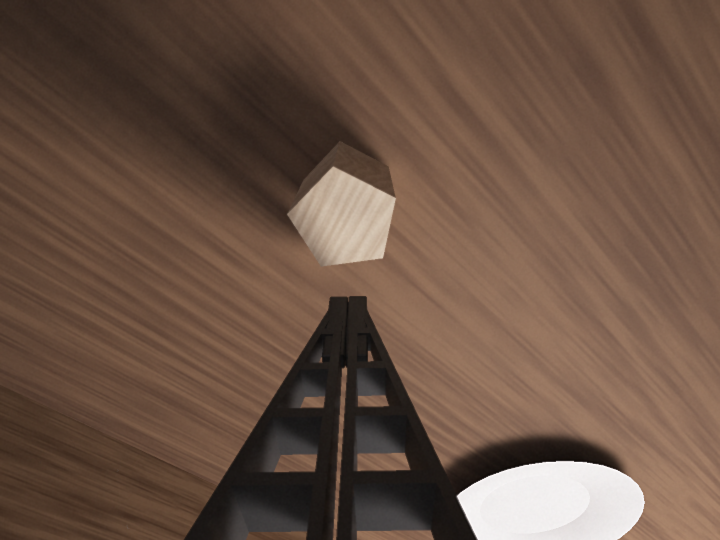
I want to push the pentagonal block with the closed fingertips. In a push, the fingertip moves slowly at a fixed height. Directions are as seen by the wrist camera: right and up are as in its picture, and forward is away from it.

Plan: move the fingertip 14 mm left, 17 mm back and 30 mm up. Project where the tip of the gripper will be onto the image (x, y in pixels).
(313, 233)

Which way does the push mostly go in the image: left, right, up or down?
up

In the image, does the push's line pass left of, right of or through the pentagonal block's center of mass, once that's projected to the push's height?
Left of it

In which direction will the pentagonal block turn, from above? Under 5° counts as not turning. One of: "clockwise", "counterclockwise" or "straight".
clockwise

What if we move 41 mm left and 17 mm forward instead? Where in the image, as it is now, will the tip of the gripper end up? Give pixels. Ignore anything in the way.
(269, 299)
